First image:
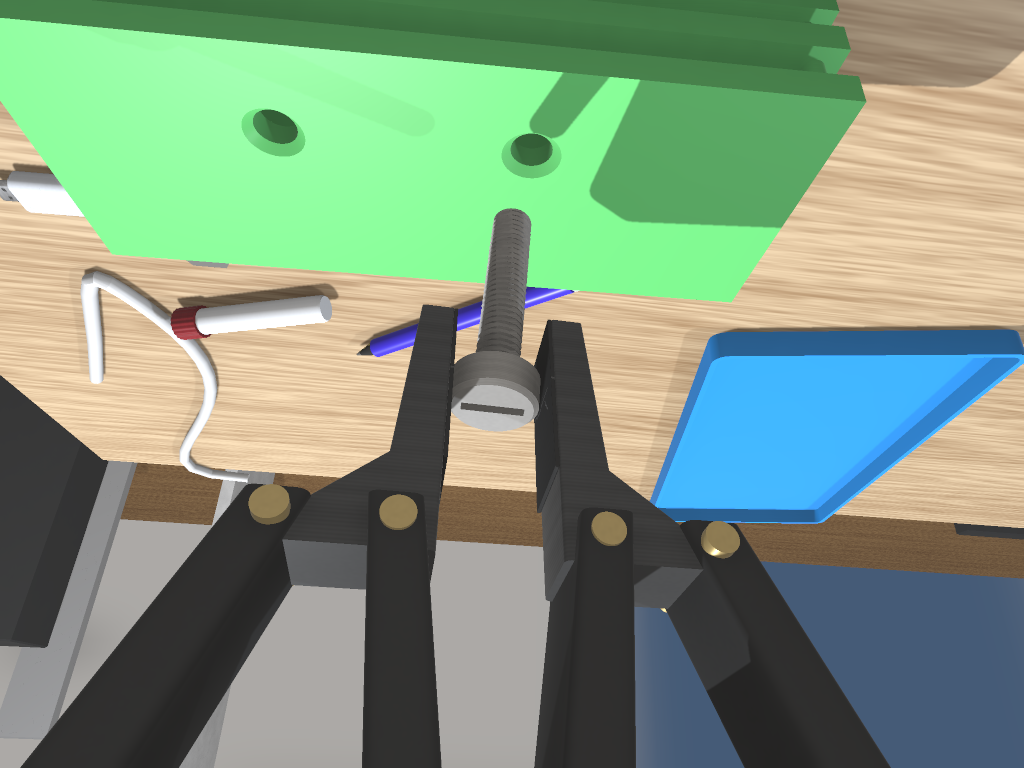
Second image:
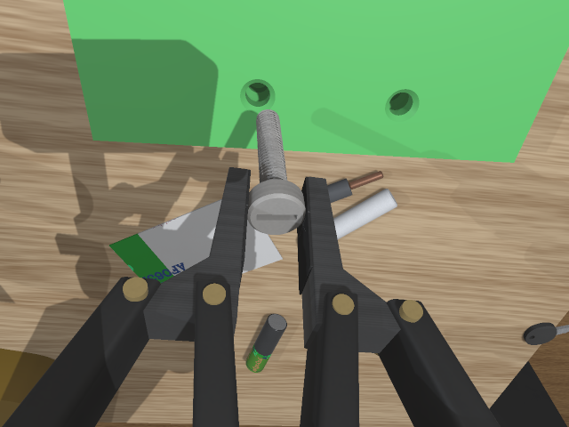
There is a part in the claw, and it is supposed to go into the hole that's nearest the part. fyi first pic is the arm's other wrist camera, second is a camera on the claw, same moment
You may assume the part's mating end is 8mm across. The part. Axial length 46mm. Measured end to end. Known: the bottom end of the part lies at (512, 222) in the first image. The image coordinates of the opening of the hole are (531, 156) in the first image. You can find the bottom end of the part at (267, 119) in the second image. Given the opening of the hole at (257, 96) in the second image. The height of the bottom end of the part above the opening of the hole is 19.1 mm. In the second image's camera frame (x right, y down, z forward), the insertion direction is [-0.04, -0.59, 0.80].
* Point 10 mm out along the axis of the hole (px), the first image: (530, 191)
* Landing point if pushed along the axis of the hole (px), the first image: (515, 153)
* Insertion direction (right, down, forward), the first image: [0.03, -0.89, 0.46]

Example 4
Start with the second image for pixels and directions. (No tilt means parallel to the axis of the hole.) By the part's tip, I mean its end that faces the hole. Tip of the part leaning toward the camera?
Yes

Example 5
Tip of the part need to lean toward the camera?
No
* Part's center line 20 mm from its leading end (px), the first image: (504, 293)

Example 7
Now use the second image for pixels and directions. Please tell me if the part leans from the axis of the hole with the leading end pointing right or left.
Left

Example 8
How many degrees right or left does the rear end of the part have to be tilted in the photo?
2° left.
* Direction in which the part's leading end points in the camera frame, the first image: [0.07, -0.80, 0.59]

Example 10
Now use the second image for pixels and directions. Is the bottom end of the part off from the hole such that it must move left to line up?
Yes
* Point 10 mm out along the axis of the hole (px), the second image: (257, 107)
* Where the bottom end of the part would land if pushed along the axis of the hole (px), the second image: (267, 98)
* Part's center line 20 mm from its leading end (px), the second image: (271, 155)

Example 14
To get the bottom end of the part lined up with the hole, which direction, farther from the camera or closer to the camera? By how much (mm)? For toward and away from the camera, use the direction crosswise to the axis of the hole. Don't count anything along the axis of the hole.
0.5 mm closer
